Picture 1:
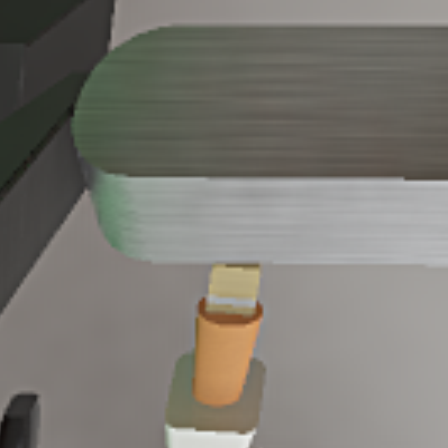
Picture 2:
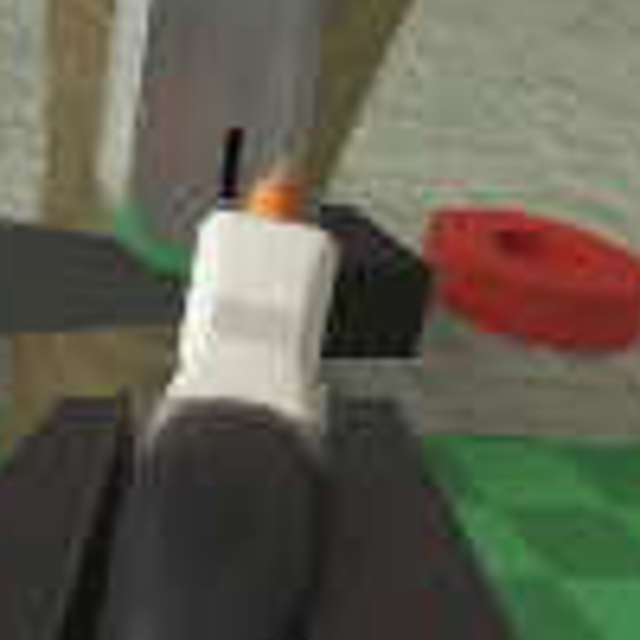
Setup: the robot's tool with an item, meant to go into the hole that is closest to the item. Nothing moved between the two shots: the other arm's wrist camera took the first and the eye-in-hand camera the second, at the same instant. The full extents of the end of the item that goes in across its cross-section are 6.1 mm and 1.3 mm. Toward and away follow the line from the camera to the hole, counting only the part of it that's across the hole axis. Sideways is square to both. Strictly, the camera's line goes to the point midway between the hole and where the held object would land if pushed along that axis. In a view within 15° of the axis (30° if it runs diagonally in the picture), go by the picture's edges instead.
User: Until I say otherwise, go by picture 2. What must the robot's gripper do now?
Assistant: Swing the item's rear end 11.2° right and 10.5° up in the image, pivoting on its tip. Turn it 3.6° counterclockwise, as seen from its rear end. Shift the item 1.6 mm left and 0.9 mm down in the image. Then slide it straight in.
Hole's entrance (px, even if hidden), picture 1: (205, 173)
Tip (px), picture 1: (237, 263)
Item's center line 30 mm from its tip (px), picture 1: (210, 430)
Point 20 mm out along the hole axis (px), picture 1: (227, 277)
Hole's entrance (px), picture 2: (231, 163)
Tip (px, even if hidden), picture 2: (277, 189)
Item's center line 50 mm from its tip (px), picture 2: (226, 492)
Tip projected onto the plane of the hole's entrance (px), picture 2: (248, 153)
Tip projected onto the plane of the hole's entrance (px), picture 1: (217, 162)
